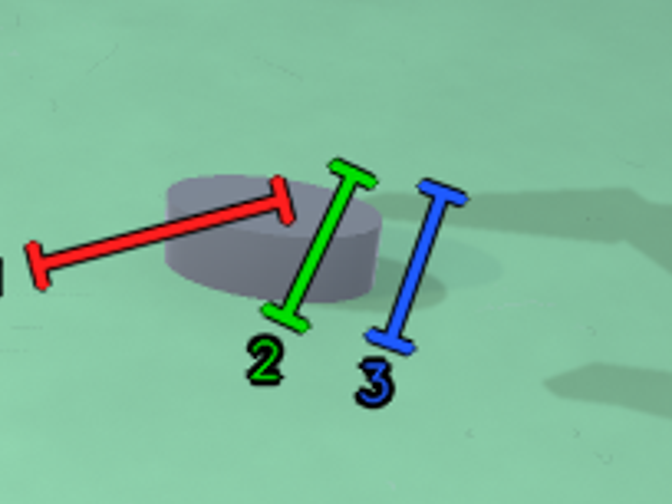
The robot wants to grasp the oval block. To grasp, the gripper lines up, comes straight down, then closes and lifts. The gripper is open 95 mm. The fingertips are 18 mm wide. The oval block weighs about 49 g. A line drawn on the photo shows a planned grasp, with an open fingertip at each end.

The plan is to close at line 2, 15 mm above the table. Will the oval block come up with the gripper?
Yes.
